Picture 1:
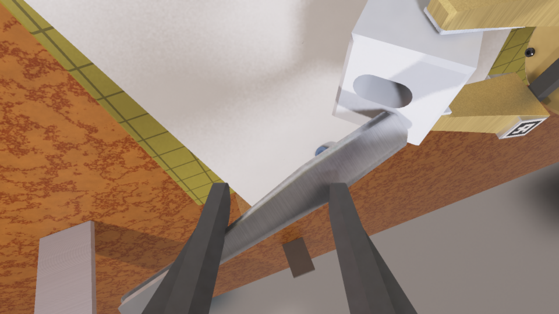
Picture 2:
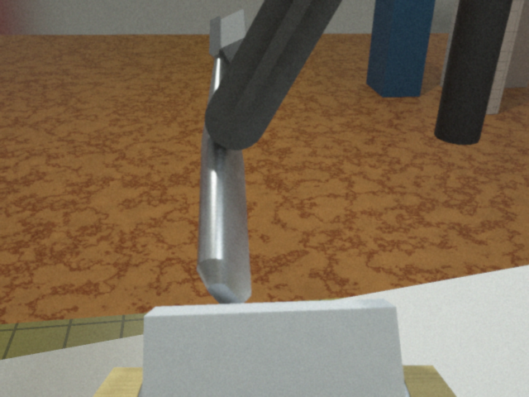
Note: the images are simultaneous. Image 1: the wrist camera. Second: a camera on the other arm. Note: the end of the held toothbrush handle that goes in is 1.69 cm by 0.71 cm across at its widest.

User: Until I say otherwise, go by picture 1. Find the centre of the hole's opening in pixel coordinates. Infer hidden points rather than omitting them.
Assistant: (381, 91)
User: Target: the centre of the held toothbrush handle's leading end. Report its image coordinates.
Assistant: (400, 124)
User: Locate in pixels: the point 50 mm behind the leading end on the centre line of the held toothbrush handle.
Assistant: (306, 189)
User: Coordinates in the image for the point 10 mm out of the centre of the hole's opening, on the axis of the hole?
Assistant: (374, 109)
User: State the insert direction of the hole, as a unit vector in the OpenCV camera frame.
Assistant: [0.42, -0.79, 0.45]
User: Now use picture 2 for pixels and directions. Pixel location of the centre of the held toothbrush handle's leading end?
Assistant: (224, 297)
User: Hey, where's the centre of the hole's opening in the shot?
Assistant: (279, 311)
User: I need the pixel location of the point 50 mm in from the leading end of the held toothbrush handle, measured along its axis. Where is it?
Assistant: (223, 147)
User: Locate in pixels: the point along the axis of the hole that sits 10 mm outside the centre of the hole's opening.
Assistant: (277, 268)
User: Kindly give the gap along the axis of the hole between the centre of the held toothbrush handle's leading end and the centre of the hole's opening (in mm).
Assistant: 2.5 mm
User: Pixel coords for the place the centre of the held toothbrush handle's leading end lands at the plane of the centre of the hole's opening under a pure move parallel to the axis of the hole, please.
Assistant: (225, 309)
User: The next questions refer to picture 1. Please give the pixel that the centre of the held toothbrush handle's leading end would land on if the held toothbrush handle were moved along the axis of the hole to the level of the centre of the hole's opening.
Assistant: (401, 120)
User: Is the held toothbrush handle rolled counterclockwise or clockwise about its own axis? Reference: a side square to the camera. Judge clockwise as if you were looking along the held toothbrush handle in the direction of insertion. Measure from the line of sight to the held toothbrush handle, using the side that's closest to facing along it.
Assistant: clockwise
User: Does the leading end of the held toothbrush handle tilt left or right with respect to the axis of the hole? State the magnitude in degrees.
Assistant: right, 29°
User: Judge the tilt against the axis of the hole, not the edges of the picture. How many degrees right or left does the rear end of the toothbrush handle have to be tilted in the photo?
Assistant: 29° right.
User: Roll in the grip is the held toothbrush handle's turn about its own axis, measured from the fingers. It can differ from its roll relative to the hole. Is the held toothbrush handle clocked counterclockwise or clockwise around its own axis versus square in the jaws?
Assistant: clockwise
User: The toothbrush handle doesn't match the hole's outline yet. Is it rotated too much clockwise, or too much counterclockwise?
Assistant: It's rotated too much clockwise.
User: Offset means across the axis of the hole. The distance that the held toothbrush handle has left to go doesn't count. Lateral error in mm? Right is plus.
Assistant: 11.0 mm
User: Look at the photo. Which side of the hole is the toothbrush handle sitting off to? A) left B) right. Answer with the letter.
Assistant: B
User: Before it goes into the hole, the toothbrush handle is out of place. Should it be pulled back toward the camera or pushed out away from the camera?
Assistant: Pulled back
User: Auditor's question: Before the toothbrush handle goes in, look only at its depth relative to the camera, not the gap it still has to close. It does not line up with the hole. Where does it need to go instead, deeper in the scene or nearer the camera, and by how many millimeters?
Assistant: Nearer the camera, 12.9 mm
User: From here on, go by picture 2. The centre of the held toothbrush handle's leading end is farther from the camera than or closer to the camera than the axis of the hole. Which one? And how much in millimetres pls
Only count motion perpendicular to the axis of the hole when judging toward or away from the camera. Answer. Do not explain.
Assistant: closer, 12.3 mm
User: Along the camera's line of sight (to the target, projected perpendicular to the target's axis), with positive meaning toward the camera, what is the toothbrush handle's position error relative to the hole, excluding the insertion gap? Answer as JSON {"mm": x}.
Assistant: {"mm": 12.3}
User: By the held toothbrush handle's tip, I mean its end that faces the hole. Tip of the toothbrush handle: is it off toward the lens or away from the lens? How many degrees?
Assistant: Toward the lens, 29°
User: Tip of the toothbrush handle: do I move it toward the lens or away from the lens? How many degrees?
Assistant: Away from the lens, 29°
